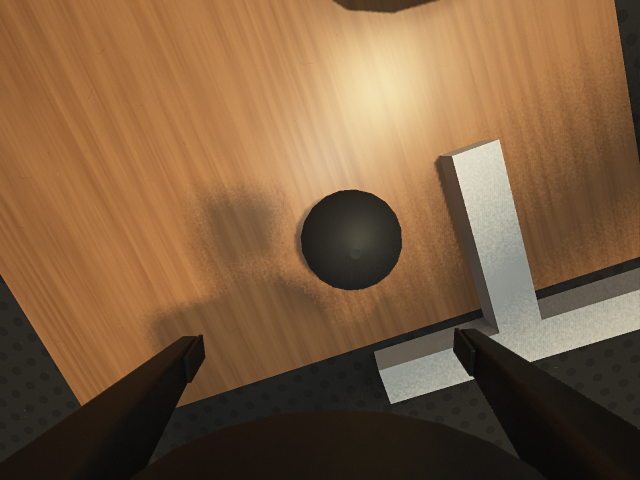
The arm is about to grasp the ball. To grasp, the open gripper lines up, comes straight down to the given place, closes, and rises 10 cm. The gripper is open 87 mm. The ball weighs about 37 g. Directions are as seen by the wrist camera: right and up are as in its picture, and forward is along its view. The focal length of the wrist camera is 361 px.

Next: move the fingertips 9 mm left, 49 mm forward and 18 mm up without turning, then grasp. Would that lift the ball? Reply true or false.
false

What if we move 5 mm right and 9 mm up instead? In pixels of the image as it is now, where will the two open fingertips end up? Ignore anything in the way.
(219, 319) and (469, 313)

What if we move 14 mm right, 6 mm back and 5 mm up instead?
(240, 337) and (502, 330)

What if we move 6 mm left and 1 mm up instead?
(186, 342) and (435, 336)

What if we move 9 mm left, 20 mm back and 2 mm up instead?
(153, 360) and (448, 352)

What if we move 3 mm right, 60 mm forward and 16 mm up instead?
(247, 280) and (416, 275)

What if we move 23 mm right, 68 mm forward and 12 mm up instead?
(288, 287) and (450, 282)

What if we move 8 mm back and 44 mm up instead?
(197, 220) and (462, 212)
